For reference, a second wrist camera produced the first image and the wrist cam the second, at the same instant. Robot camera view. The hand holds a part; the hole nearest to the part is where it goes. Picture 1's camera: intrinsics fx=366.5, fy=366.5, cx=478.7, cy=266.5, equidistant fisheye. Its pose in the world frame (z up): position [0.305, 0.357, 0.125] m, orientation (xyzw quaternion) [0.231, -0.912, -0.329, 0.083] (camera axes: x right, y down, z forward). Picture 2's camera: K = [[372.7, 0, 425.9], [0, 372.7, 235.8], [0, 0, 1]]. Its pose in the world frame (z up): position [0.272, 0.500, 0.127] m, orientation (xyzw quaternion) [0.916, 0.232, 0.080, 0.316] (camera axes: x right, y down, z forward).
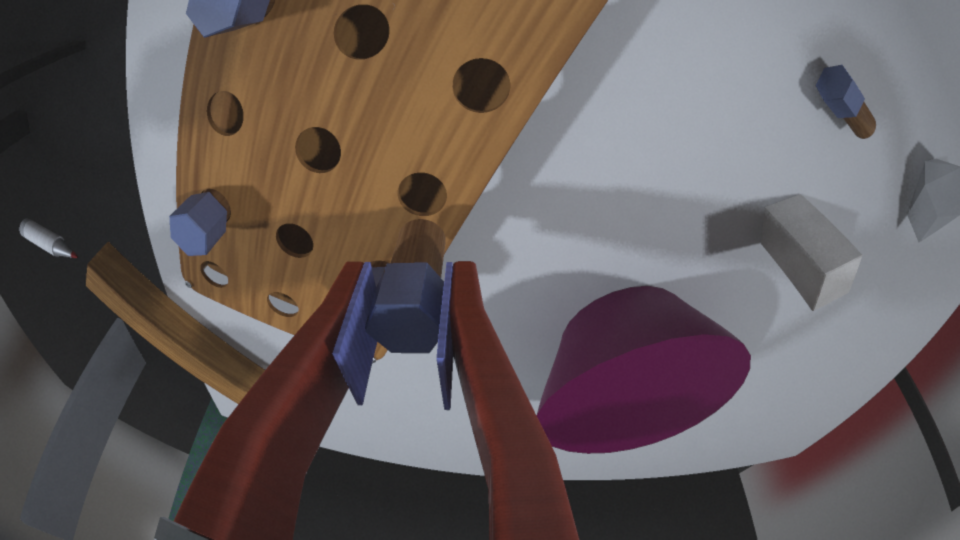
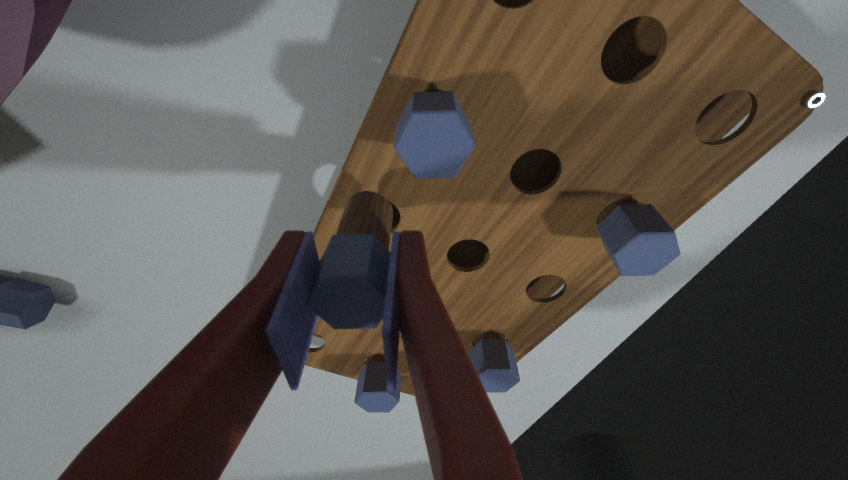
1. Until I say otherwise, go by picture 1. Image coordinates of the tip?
(422, 239)
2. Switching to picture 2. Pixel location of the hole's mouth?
(377, 217)
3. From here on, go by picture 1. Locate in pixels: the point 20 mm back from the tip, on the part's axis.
(414, 278)
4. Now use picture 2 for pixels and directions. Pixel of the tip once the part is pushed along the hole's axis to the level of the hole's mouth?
(373, 193)
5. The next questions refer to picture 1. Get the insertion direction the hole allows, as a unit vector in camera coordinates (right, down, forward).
[0.00, -0.64, 0.77]
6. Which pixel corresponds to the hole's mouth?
(422, 195)
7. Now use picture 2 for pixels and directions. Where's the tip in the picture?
(369, 211)
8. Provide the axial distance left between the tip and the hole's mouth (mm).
11.7 mm
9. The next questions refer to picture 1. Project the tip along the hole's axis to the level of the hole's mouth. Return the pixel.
(426, 220)
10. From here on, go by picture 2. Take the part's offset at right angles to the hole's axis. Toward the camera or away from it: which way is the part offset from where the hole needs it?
Toward
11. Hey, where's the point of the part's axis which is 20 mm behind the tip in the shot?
(360, 250)
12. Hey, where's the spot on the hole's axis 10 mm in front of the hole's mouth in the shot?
(374, 233)
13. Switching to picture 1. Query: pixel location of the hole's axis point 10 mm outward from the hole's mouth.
(418, 209)
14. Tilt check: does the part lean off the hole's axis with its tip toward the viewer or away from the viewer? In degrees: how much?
0.0 degrees
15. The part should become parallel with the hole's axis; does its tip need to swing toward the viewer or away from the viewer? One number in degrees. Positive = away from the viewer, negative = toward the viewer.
0.0
